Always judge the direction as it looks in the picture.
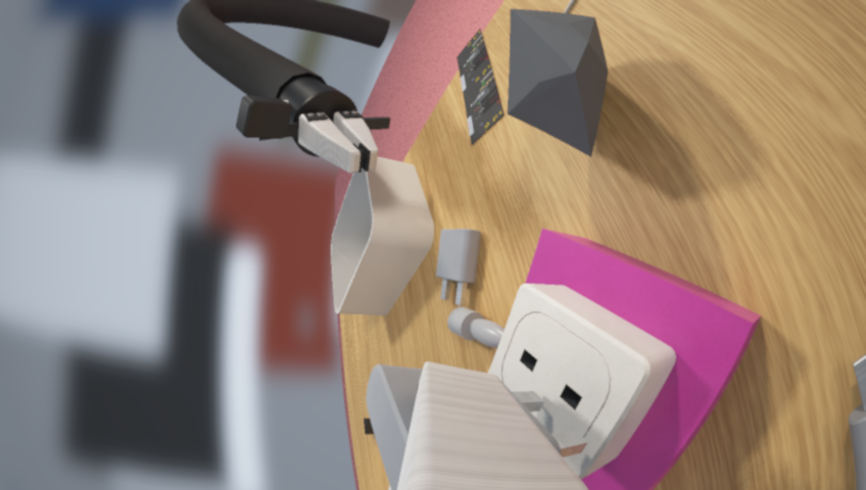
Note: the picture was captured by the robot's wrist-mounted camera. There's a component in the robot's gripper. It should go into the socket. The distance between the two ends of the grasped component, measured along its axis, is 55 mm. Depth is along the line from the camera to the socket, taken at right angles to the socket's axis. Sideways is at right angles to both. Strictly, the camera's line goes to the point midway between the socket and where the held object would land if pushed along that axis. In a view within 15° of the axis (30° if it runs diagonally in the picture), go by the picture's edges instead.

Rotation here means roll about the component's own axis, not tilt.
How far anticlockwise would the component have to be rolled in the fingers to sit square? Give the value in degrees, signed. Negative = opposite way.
-5

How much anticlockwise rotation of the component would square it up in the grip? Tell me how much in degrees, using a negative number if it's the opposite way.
-5
